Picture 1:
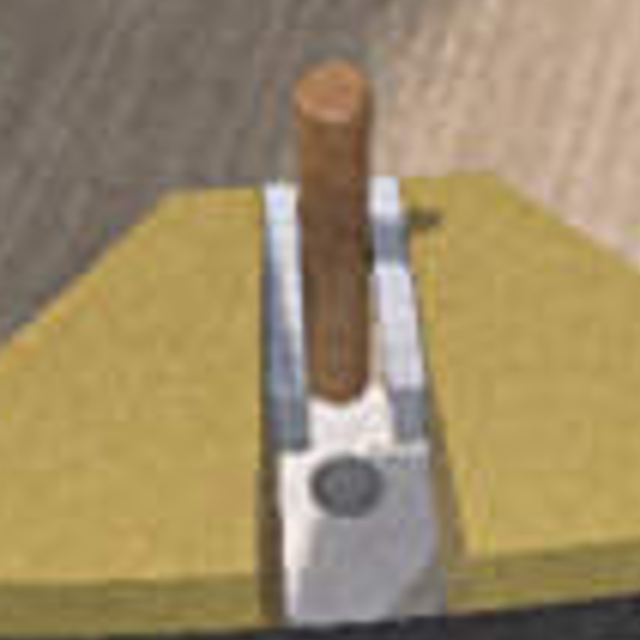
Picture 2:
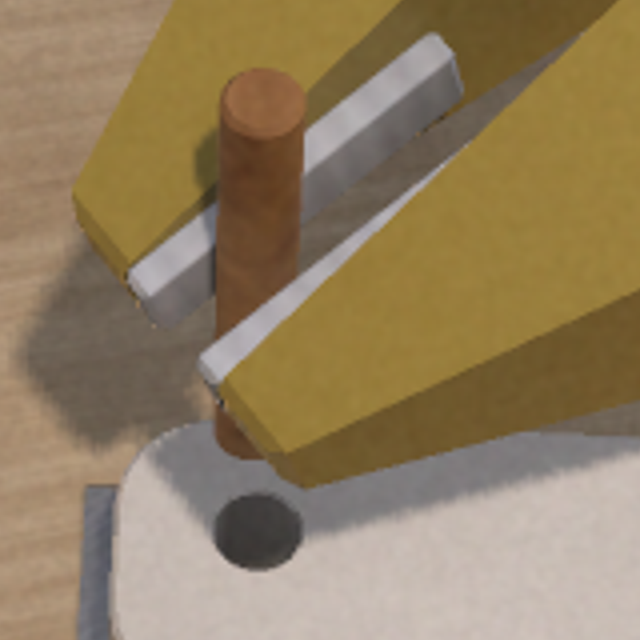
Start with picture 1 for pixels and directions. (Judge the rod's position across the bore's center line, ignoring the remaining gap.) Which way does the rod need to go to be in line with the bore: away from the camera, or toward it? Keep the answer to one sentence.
It needs to go toward the camera.
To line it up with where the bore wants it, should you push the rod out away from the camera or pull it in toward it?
Pull in
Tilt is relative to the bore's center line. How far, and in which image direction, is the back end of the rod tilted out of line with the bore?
1.8° to the right
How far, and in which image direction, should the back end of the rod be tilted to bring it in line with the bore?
1.8° to the left
